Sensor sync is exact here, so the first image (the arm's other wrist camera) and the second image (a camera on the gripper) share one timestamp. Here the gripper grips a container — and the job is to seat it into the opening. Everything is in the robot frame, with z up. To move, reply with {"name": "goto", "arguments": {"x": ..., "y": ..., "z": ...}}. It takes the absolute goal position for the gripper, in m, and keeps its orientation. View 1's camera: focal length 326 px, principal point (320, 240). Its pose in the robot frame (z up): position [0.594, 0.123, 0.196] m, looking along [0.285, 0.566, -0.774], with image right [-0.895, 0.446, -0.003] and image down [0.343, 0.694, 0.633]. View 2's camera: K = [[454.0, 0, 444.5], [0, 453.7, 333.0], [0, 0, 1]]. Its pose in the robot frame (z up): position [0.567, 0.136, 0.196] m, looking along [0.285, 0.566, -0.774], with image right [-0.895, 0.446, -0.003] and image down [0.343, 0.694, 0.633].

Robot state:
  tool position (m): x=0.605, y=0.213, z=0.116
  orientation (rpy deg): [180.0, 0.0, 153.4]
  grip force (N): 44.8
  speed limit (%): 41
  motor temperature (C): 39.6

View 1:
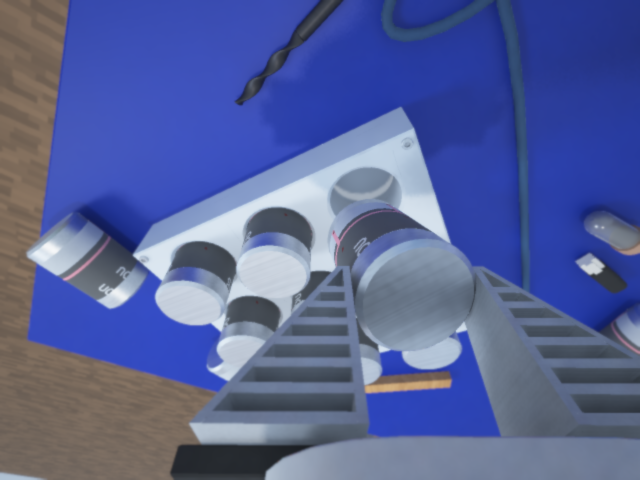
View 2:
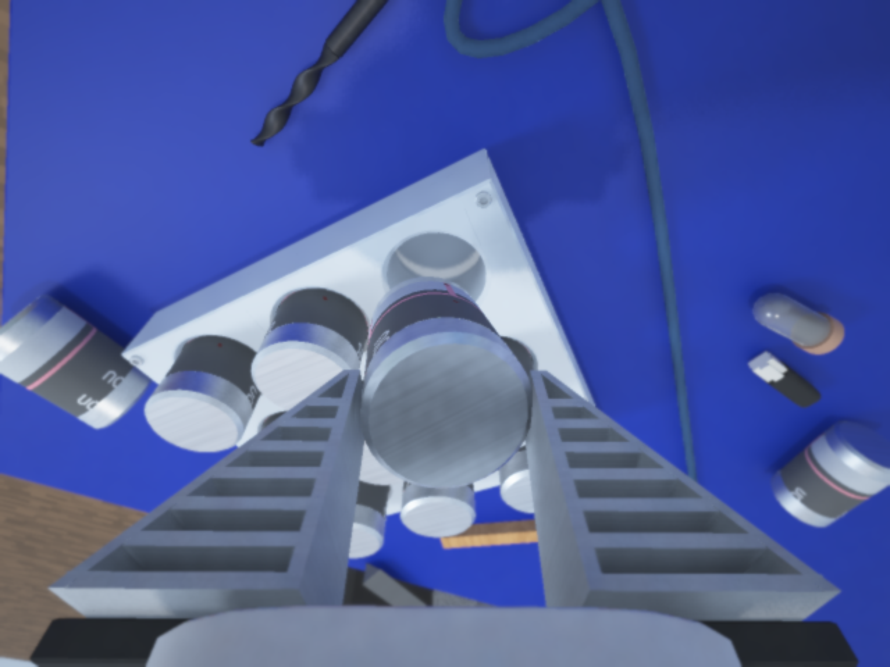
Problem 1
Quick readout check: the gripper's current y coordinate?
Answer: 0.213 m

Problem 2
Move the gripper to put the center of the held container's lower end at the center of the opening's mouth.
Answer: {"name": "goto", "arguments": {"x": 0.602, "y": 0.214, "z": 0.084}}
